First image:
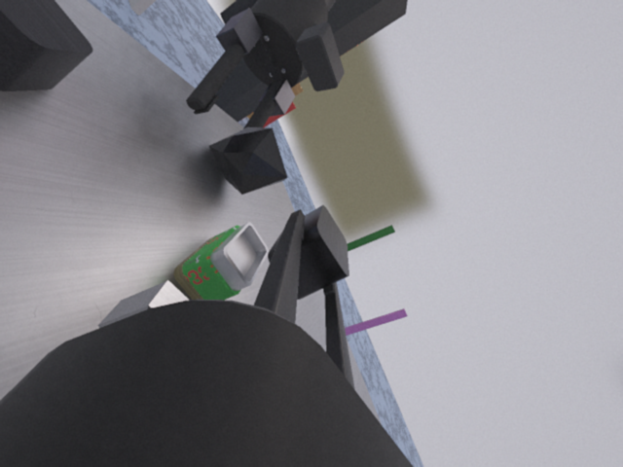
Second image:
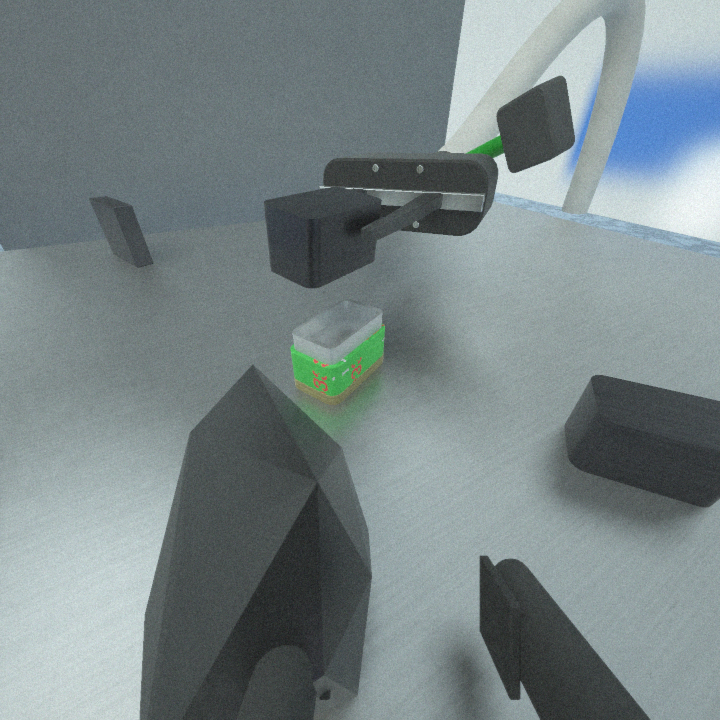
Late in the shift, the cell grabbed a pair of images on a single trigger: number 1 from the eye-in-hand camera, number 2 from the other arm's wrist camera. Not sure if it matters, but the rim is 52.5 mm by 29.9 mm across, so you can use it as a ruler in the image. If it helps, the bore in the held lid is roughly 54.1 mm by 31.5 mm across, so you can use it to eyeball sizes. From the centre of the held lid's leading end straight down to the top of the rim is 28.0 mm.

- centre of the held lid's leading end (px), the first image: (292, 258)
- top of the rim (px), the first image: (249, 250)
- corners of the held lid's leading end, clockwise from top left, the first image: (286, 224), (310, 259), (299, 304), (264, 257)
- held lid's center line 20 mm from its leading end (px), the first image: (317, 245)
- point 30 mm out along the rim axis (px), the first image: (285, 234)
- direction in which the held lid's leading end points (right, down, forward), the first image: [-0.84, 0.47, 0.28]
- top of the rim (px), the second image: (339, 320)
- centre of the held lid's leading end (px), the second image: (325, 263)
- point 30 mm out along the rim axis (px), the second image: (338, 271)
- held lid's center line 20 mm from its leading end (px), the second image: (325, 227)
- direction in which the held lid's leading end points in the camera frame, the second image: [-0.08, 0.76, 0.64]
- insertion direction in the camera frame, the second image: [-0.01, 0.80, 0.60]
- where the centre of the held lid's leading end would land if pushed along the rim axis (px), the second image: (327, 308)
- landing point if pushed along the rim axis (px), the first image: (257, 273)

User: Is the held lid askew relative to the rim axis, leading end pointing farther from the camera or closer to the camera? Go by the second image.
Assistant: farther

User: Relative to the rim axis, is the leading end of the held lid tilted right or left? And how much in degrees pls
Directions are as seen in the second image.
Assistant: 4 deg left

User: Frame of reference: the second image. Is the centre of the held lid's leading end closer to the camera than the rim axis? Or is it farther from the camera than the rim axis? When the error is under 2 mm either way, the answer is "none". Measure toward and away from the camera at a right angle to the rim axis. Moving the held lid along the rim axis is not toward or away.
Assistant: farther

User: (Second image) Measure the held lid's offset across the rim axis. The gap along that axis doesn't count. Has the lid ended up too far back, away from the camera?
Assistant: Yes

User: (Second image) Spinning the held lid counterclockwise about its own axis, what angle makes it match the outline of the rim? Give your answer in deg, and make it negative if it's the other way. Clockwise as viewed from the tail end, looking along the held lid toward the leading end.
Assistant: +3

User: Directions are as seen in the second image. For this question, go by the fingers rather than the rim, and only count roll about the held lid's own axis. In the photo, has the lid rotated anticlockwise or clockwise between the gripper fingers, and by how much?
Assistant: It has rotated 12° clockwise between the fingers.

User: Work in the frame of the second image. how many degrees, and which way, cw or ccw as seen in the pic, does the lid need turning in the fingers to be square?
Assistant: 12° ccw

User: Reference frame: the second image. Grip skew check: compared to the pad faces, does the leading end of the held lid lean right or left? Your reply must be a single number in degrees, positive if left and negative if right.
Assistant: +7

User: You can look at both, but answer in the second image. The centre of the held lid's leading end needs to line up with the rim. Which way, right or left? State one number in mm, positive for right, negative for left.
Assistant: +7

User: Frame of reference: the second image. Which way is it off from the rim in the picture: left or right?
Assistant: Left

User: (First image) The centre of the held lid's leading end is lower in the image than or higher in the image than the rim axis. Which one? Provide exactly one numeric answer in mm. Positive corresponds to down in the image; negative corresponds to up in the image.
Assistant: +17

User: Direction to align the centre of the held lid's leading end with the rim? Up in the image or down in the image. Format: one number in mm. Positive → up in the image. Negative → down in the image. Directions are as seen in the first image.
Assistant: +17
